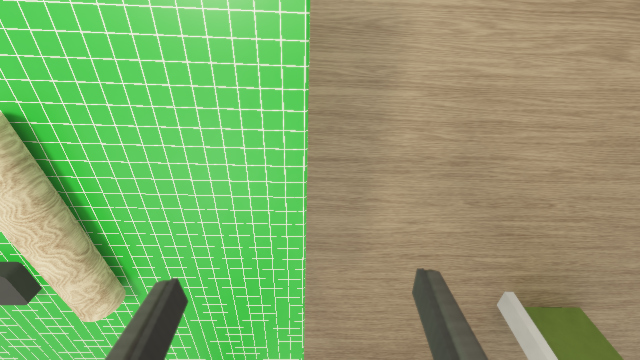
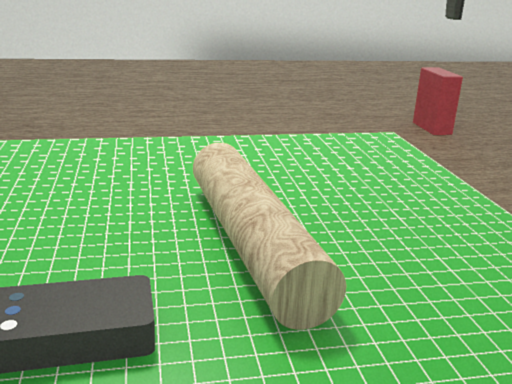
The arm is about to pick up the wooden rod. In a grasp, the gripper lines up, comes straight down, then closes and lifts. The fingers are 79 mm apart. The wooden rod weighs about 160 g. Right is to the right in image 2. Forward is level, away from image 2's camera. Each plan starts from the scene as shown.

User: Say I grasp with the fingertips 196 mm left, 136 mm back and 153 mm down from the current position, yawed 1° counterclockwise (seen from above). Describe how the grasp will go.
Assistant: A finger hits the table on the way in.

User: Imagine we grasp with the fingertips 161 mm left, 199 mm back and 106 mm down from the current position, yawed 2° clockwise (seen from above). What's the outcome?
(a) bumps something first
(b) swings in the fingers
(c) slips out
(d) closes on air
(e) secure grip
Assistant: c

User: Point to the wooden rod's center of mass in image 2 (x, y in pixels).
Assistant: (253, 216)

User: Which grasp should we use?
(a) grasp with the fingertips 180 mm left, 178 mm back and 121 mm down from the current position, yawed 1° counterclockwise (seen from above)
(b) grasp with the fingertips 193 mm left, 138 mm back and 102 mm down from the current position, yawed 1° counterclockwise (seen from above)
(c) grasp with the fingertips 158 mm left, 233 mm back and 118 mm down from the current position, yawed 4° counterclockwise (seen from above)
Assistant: (a)

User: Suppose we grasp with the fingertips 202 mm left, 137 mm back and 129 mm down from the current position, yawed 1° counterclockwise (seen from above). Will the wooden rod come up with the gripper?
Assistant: Yes.

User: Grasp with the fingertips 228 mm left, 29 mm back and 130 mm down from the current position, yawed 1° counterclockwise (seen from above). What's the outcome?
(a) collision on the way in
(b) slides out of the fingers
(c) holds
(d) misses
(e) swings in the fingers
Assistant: d
